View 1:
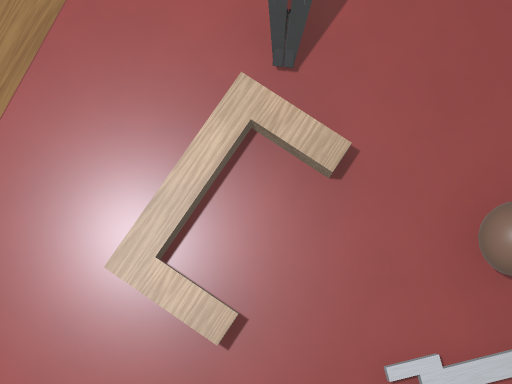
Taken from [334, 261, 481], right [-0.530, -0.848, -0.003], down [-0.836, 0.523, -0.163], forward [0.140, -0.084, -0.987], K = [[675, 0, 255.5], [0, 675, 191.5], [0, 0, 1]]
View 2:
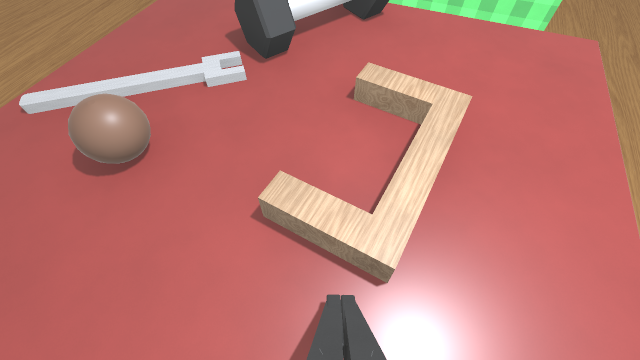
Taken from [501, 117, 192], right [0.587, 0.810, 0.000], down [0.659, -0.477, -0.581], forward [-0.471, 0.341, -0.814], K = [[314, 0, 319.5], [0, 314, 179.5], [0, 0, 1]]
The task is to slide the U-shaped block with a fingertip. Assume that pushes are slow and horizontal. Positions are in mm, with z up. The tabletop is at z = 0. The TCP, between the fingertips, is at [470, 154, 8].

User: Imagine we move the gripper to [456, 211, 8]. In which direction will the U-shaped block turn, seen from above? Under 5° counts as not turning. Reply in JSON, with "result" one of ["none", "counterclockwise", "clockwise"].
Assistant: {"result": "counterclockwise"}

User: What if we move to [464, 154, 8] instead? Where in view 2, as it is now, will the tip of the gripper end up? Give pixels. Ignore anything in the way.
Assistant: [333, 292]

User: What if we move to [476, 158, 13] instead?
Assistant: [353, 303]

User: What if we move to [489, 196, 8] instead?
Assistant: [417, 284]

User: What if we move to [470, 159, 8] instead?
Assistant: [347, 296]

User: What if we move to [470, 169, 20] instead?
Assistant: [363, 279]
